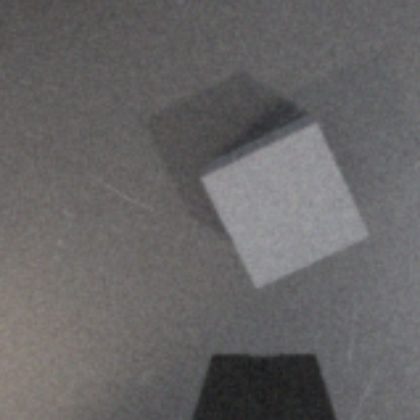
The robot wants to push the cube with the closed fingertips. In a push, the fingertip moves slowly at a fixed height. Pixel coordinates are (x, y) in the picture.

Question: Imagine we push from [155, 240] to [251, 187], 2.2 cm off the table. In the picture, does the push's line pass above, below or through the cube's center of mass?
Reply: Above it

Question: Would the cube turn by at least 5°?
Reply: Yes
